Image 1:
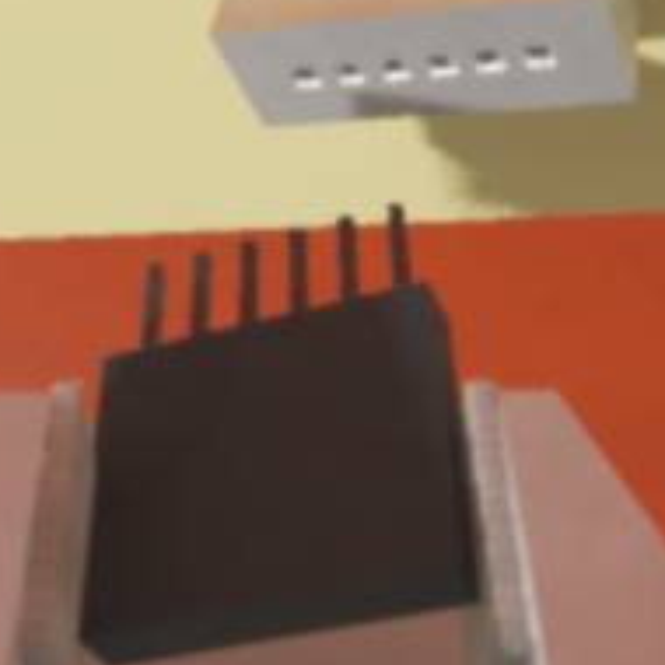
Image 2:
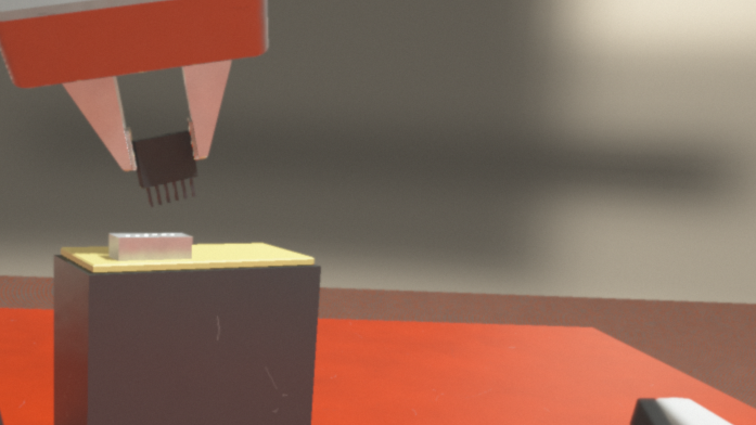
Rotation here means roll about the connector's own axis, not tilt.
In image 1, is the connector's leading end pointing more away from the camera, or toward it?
away

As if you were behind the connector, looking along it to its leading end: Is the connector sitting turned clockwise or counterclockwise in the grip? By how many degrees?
22° counterclockwise

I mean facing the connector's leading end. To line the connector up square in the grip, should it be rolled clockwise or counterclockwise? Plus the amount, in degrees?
22° counterclockwise
